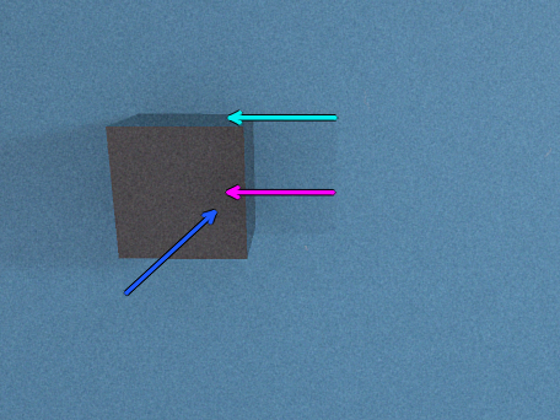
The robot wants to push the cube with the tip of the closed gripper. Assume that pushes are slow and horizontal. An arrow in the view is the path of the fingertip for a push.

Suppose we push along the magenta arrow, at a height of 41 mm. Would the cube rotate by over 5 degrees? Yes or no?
No
